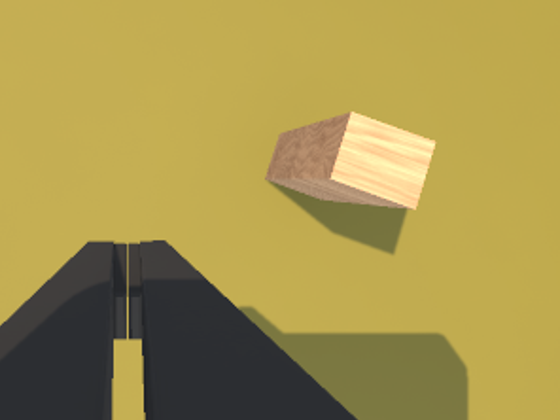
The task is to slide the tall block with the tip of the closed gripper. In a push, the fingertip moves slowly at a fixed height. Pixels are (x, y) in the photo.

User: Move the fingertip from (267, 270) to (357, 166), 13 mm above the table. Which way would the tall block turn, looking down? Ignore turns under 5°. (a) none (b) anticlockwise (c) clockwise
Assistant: b
